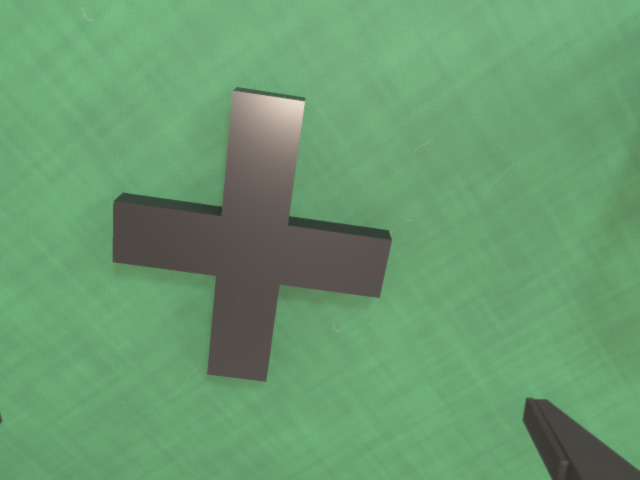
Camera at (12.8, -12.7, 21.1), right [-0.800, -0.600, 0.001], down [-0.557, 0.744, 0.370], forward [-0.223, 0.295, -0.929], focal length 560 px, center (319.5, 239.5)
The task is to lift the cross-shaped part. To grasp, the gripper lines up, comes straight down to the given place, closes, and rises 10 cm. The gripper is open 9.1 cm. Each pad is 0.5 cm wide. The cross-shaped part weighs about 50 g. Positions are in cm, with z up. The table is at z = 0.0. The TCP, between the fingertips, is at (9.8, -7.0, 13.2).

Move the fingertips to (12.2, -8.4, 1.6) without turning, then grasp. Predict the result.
The fingers miss it, and close on air.

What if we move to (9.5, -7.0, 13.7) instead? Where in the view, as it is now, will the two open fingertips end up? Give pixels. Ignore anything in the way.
(3, 440) and (549, 439)

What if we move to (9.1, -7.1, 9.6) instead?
(110, 325) and (497, 324)

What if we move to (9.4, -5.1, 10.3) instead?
(50, 391) and (439, 391)
